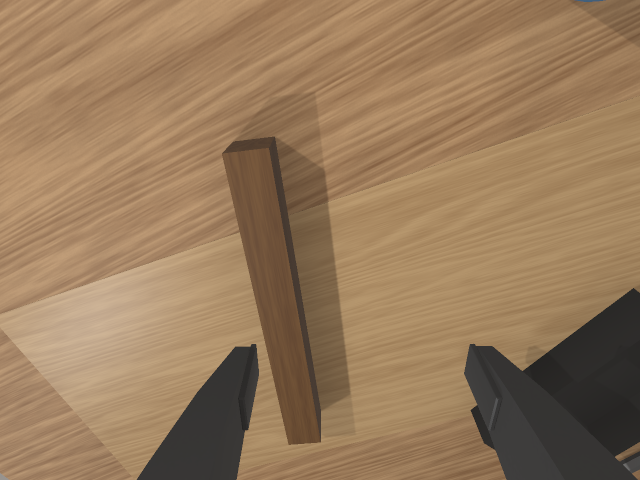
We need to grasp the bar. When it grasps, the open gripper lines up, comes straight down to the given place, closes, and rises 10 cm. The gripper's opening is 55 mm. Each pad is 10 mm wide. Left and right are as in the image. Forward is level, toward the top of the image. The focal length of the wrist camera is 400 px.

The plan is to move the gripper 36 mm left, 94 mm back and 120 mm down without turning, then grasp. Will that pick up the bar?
Yes.

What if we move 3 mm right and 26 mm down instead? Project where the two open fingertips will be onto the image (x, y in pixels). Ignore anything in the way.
[280, 302] and [450, 301]

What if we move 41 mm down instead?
[274, 277] and [428, 276]

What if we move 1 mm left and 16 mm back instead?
[259, 402] and [455, 402]

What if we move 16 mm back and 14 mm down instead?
[268, 366] and [443, 366]

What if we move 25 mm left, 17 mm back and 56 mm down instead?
[219, 294] and [353, 293]

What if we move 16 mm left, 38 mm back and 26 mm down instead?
[231, 388] and [382, 388]
